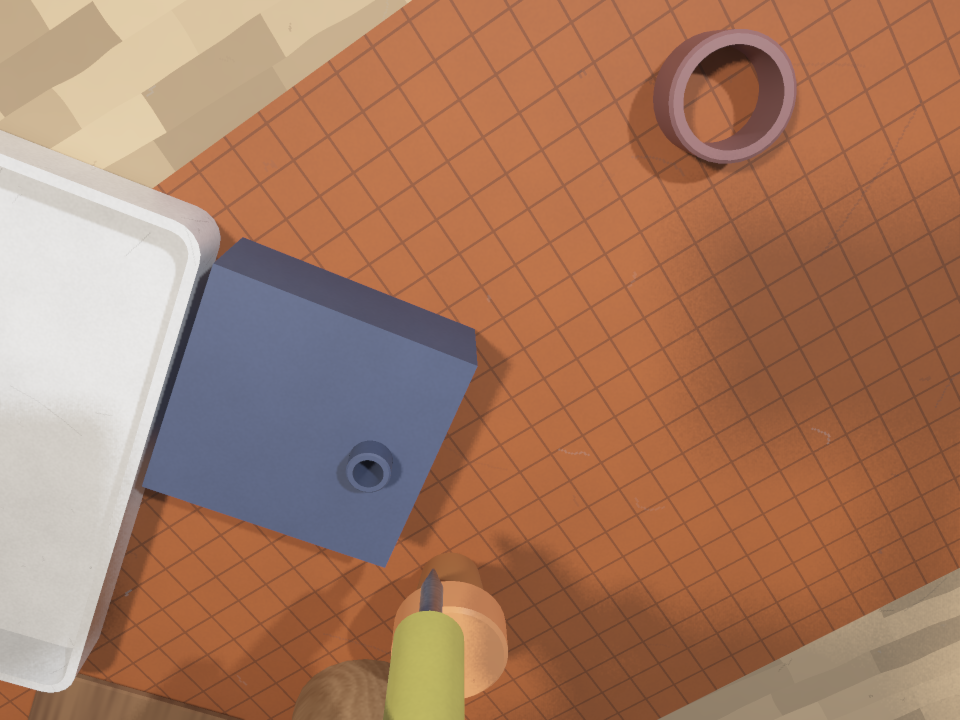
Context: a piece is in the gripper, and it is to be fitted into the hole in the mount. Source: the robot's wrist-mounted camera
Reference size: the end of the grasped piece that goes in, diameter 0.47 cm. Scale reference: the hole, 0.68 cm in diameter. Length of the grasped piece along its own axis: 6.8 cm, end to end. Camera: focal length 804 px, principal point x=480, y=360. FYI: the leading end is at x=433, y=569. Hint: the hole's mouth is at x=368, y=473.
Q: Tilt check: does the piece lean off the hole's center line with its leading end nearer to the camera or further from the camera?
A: Further
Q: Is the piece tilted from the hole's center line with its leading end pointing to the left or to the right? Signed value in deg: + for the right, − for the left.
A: 1
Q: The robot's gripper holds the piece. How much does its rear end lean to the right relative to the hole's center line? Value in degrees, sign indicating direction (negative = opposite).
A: -1
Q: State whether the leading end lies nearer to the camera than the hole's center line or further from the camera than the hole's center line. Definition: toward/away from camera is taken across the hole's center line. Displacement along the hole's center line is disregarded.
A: Further
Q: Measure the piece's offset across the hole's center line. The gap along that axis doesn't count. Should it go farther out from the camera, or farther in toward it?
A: Farther in toward the camera, 16.3 mm.
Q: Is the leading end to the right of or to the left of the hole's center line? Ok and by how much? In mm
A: 16.4 mm right
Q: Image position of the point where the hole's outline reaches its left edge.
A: x=352, y=472
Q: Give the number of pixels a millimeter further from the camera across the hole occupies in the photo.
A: 4.0
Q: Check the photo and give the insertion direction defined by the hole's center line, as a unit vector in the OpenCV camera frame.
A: [-0.03, -0.36, 0.93]
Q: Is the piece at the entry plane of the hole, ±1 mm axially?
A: No
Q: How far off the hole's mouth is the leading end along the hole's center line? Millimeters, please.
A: 9.8 mm
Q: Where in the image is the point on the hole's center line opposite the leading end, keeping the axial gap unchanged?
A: x=363, y=497
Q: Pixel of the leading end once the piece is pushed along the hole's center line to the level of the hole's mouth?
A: x=434, y=543
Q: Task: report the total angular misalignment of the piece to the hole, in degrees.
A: 3
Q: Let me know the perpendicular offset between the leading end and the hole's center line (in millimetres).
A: 23.2
